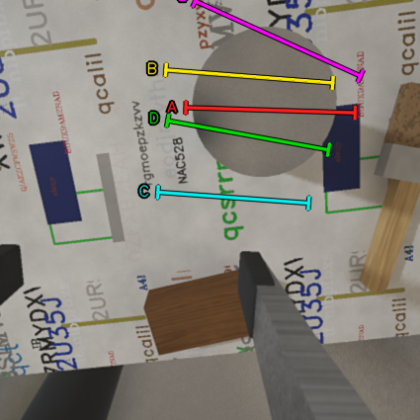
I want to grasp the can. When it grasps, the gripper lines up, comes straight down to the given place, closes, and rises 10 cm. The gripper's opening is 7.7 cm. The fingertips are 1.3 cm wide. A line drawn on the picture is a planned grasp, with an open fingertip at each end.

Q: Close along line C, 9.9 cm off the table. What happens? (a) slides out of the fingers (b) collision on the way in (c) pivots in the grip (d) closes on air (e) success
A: d
